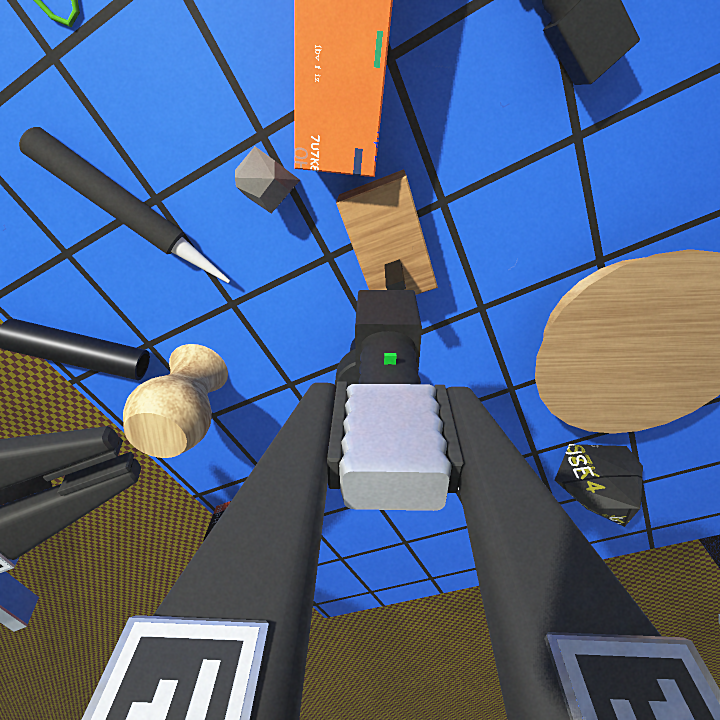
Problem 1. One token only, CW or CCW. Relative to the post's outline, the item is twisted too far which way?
CW

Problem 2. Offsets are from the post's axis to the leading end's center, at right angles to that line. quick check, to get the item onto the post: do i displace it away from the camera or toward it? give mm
away from the camera, 4.8 mm

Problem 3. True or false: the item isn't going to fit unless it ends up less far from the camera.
False

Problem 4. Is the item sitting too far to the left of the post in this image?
Yes

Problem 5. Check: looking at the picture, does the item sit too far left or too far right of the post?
Too far left
